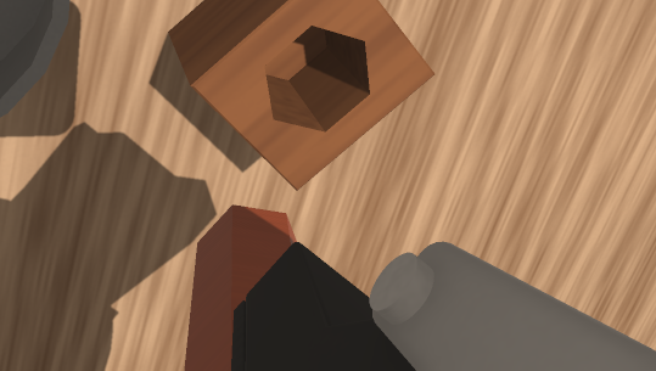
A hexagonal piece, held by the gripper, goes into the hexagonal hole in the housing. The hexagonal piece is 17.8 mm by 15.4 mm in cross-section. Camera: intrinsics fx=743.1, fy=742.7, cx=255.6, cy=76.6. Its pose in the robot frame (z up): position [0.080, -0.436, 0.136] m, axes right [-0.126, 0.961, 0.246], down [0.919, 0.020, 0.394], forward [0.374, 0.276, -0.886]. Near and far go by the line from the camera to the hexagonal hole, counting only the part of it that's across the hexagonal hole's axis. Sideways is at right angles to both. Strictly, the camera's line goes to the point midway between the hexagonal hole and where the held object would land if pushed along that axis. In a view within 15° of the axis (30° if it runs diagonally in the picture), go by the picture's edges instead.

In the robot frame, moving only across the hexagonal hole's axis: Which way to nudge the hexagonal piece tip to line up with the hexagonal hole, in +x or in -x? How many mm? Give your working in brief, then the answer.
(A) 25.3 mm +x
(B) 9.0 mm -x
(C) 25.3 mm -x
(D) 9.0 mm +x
Move right ≈ 23.9 mm, along [-0.55, 0.83, 0.00]
Move away from the camera ≈ -14.6 mm, along [0.83, 0.55, 0.00]
x: 23.9 × -0.55 + -14.6 × 0.83 = -25.3 mm
=> C
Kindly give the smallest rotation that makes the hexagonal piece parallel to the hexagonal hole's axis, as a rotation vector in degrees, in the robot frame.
[-14, 7, 0]
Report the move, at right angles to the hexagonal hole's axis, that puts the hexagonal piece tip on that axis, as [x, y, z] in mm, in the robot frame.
[-25.4, 11.8, 0.0]
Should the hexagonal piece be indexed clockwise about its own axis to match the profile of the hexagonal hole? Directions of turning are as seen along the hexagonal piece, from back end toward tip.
Yes
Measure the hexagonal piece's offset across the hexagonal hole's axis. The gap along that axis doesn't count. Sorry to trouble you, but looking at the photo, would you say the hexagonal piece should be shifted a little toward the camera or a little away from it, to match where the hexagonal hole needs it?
toward
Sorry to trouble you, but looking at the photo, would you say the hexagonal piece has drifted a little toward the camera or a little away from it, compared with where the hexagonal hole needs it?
away
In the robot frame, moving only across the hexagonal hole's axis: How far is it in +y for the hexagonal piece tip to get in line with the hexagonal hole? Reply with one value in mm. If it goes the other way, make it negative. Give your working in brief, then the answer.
Move right ≈ 23.9 mm, along [-0.55, 0.83, 0.00]
Move away from the camera ≈ -14.6 mm, along [0.83, 0.55, 0.00]
y: 23.9 × 0.83 + -14.6 × 0.55 = 11.8 mm
=> 11.8
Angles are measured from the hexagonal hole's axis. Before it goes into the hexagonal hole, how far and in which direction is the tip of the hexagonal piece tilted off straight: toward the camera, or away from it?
13° away from the camera
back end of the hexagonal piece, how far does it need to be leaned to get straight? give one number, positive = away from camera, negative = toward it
+13°
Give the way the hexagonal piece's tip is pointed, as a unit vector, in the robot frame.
[0.11, 0.24, -0.97]
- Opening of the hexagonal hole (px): (318, 80)
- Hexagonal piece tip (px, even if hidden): (250, 248)
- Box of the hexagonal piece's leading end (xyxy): [204, 207, 296, 288]
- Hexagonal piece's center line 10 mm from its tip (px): (251, 281)
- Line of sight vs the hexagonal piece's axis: 29°
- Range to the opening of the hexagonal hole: 12.8 cm
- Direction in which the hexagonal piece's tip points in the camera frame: [-0.03, -0.27, 0.96]
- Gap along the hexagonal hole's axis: 11.9 mm
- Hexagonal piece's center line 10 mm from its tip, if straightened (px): (266, 287)
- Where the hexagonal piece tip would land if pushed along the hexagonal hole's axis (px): (234, 209)
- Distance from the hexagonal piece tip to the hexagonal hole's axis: 28.0 mm
